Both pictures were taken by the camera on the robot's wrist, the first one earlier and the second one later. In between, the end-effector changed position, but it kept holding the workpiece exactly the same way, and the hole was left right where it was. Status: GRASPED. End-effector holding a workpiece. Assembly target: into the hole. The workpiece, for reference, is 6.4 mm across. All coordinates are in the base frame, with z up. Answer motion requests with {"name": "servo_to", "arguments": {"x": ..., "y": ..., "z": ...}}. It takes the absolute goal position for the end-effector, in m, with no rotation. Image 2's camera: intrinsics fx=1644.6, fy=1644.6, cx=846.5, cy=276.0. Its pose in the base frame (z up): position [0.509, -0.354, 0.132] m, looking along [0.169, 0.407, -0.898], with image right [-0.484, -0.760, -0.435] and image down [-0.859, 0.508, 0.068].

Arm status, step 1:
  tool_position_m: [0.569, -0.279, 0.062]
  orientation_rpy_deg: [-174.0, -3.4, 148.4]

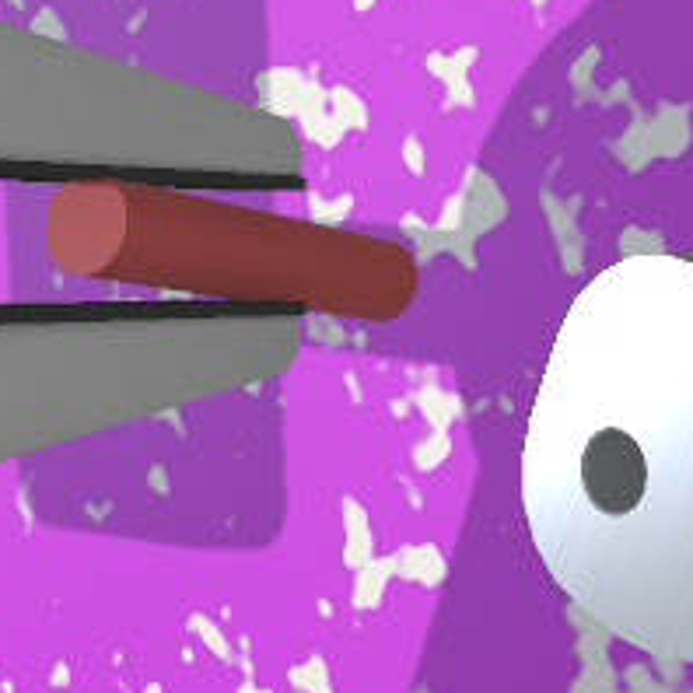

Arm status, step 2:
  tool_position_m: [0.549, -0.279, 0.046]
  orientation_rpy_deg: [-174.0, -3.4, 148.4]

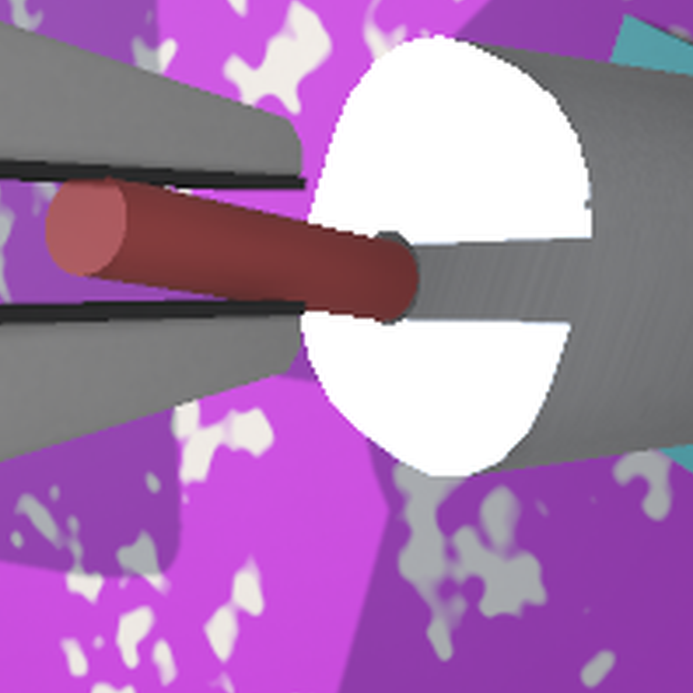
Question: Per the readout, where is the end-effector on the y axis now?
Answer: -0.279 m
